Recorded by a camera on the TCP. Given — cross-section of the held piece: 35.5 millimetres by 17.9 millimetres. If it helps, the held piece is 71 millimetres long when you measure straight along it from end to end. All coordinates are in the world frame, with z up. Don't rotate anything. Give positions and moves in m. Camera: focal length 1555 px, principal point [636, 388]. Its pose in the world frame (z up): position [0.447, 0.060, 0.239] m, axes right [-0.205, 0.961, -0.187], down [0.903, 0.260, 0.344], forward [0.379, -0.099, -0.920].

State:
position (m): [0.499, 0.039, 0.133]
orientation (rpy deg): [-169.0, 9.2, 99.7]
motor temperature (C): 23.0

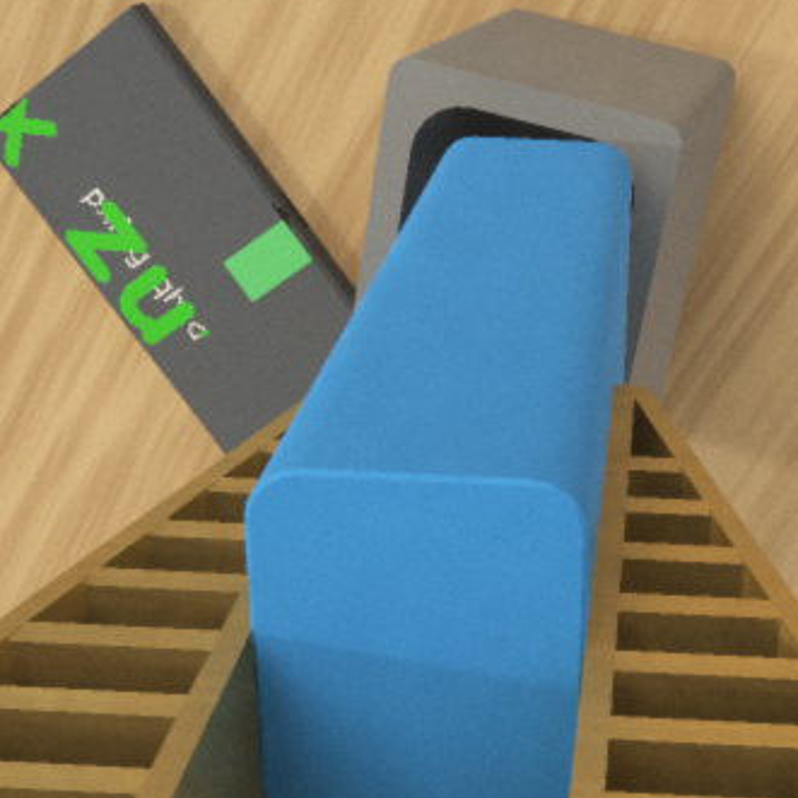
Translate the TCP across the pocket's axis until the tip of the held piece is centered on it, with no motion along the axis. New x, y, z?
[0.502, 0.034, 0.133]
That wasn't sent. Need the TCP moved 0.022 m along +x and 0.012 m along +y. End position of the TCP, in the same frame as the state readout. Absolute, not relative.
[0.521, 0.051, 0.133]
